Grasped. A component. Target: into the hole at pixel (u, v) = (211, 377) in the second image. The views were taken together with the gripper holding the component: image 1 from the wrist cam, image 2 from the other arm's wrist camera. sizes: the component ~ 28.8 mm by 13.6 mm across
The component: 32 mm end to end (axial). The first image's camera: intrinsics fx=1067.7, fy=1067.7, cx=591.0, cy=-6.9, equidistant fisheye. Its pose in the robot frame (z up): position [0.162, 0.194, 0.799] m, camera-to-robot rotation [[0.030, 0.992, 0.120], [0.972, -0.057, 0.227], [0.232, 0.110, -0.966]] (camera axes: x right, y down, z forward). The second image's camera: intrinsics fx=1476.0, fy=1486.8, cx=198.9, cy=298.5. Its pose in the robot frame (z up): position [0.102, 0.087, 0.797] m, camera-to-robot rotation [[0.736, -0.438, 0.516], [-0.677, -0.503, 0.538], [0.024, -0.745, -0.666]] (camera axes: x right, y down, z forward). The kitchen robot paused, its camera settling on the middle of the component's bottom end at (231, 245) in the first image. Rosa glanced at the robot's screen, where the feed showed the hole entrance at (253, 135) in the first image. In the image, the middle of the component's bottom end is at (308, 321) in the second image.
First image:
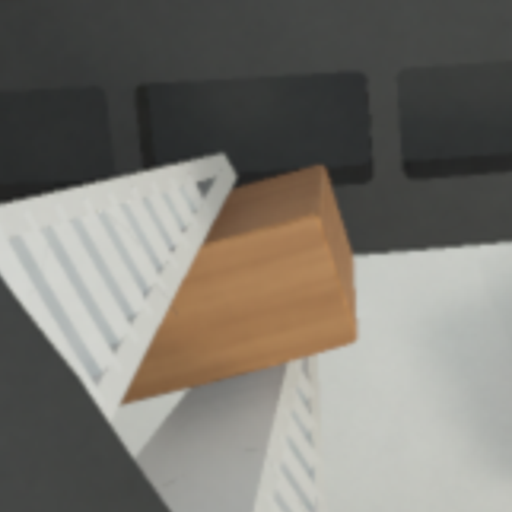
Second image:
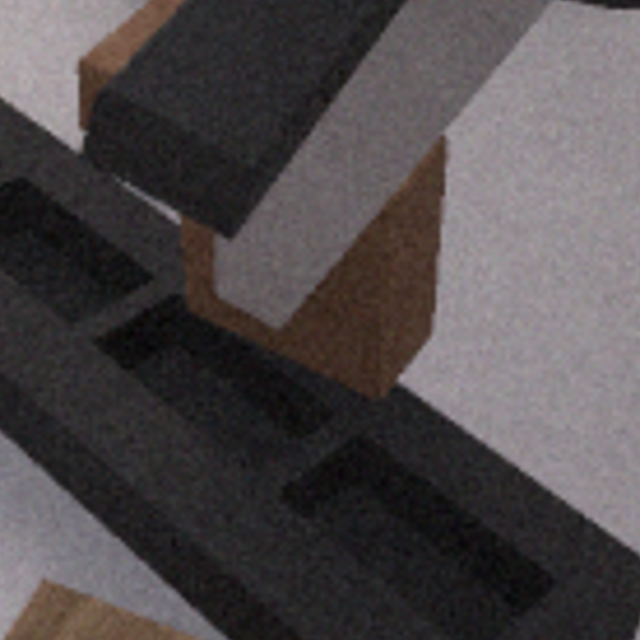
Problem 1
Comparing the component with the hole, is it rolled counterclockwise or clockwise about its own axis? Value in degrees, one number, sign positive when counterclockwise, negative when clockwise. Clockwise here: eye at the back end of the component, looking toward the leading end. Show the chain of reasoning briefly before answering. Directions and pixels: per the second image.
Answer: Across its leading end, its midline runs from (215, 277) to (408, 367)
Matched to the hole, that would run from (230, 264) to (393, 382)
So it's rolled about 12° counterclockwise
Answer: 12

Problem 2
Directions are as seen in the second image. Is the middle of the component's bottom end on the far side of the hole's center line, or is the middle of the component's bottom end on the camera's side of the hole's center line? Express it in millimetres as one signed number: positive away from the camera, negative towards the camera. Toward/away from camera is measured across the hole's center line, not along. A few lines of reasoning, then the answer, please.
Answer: The second image: leading end at (308, 321), hole at (211, 377)
The first image: leading end at (231, 245), hole at (253, 135)
Let g be the gap along the axis, d the offset away from the second image's camera, and s the offset to the right in the second image
s ≈ 11.7 mm
In the second image it looks 7.6 mm out along the axis: 0.71 g + 0.7 d - 0.03 s = 7.6
In the first image it looks 1.3 mm across the axis (right is positive): 0.91 d - 0.42 s = 1.3
Solving: g = 4.5 mm, d = 6.8 mm
Answer: 6.8

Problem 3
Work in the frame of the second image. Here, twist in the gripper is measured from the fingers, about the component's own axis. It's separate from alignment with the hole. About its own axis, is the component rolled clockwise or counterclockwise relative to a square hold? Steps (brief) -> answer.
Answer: Across its leading end, its midline runs from (215, 277) to (408, 367)
Square in the fingers, that would run from (206, 290) to (416, 353)
So it's rolled about 10° clockwise
Answer: clockwise

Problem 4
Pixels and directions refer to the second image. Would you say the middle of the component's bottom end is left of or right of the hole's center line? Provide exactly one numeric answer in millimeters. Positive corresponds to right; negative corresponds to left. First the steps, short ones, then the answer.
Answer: Leading end at (308, 321), hole at (211, 377)
Gap along the axis ≈ 4.4 mm
Pushed straight in, it lands at (306, 346)
Its miss has a component of 92.0 px right
Scale that way ≈ 7.87 px/mm
Offset = 92.0 / 7.87 = 11.7 mm
Answer: 11.7

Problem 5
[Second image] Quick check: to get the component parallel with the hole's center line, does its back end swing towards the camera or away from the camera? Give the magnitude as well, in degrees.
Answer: 5° away

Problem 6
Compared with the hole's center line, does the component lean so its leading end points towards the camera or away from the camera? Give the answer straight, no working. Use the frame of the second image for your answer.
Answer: away

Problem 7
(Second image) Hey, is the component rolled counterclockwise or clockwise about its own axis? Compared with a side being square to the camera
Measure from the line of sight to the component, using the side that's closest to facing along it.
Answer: clockwise

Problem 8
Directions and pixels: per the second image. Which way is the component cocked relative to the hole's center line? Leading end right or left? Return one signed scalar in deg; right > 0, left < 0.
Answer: 4
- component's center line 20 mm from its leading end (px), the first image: (213, 286)
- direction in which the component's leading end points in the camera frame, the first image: [-0.23, 0.01, 0.97]
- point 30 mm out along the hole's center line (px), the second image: (219, 186)
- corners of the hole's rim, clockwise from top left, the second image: (90, 342), (175, 291), (339, 414), (252, 475)
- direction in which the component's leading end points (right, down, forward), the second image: [0.06, 0.69, 0.72]
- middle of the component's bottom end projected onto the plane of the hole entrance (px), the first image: (234, 233)
